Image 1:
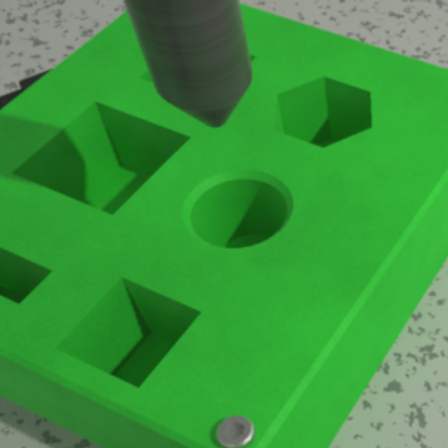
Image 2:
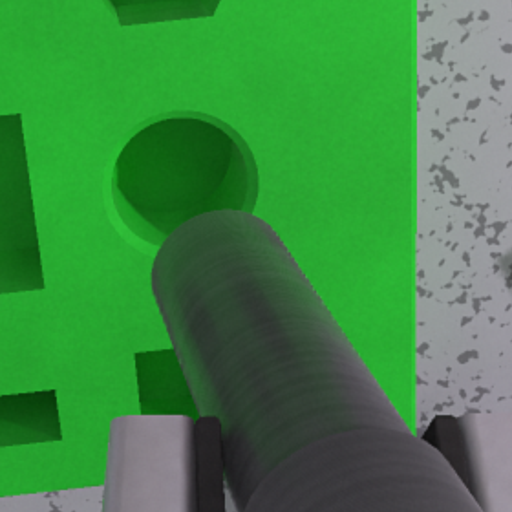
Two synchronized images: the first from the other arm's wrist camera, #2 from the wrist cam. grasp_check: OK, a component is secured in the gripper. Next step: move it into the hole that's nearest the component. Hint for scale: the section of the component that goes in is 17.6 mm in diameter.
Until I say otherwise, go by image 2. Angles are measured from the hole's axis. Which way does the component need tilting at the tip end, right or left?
Right
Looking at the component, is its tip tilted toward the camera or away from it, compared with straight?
toward
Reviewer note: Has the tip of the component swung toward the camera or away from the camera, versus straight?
The tip has swung 6° toward the camera.
